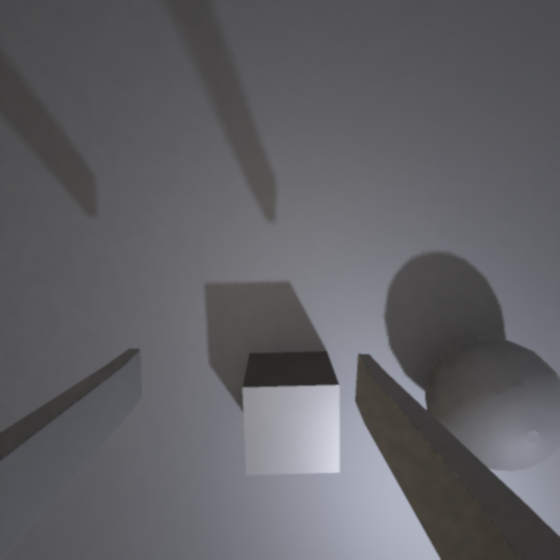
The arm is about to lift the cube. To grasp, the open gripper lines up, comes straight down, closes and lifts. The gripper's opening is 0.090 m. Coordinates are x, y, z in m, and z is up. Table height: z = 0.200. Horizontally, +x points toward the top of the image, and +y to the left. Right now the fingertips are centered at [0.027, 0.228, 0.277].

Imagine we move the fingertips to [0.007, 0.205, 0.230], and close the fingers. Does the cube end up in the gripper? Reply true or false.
true

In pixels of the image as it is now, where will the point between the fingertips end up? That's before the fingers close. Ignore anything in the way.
[297, 374]

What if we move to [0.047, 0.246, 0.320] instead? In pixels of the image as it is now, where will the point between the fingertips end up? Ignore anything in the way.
[178, 373]

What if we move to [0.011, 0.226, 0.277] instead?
[252, 411]

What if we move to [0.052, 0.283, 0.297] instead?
[88, 334]

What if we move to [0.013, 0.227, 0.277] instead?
[249, 407]

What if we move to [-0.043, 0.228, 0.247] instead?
[255, 478]

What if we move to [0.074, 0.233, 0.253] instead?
[240, 258]

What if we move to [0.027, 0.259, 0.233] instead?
[195, 341]
